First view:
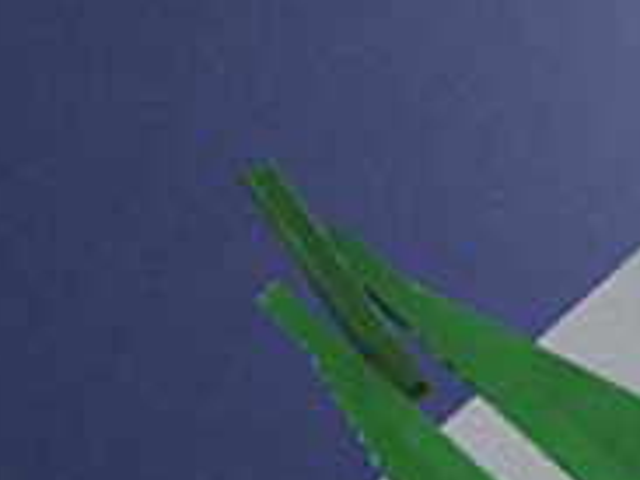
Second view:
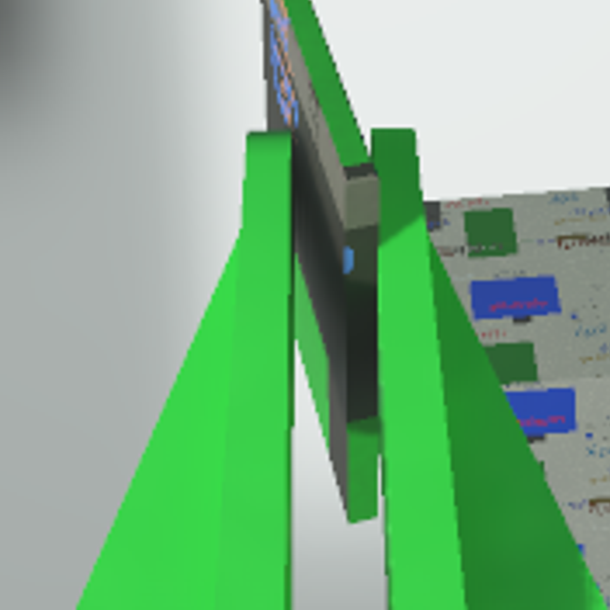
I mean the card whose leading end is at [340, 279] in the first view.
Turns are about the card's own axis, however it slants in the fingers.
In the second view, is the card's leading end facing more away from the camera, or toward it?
away
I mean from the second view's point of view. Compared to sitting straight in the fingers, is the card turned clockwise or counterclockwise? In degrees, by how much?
13° counterclockwise
